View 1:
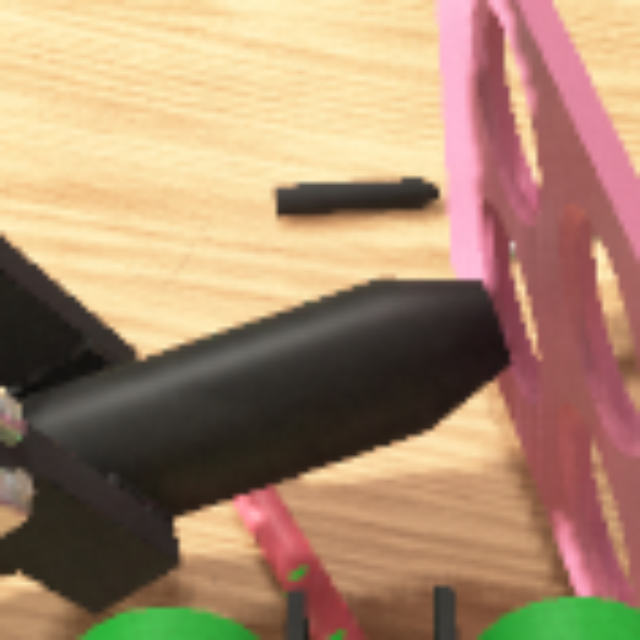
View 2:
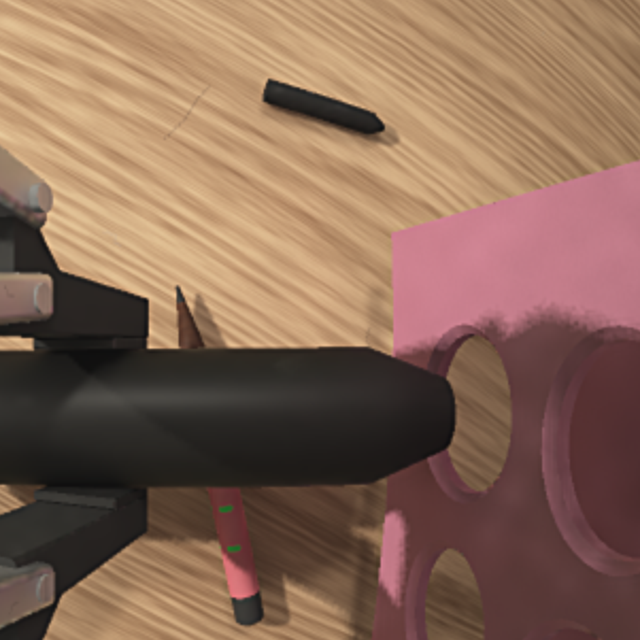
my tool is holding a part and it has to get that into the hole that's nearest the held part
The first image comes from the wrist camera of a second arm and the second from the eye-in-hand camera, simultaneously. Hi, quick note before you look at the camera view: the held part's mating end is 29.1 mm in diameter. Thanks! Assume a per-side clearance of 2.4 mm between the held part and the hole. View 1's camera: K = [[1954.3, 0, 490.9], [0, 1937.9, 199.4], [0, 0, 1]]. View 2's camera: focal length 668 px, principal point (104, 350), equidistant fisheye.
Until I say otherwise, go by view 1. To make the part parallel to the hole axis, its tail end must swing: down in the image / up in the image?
Up

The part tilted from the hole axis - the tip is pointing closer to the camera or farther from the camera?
Closer

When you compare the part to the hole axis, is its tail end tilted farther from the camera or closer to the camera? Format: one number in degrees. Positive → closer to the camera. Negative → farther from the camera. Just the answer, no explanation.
-5.7

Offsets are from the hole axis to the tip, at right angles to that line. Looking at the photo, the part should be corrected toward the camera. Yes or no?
Yes

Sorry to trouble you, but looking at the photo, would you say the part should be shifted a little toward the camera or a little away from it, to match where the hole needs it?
toward
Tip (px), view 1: (496, 322)
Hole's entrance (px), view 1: (508, 302)
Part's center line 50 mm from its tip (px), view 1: (230, 413)
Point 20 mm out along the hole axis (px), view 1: (400, 328)
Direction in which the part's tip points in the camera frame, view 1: [0.94, -0.32, 0.09]
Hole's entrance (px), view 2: (461, 414)
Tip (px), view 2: (441, 413)
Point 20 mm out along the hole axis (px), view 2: (379, 417)
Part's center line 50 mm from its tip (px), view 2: (216, 418)
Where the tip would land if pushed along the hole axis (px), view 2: (451, 413)
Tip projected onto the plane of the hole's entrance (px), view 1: (509, 319)
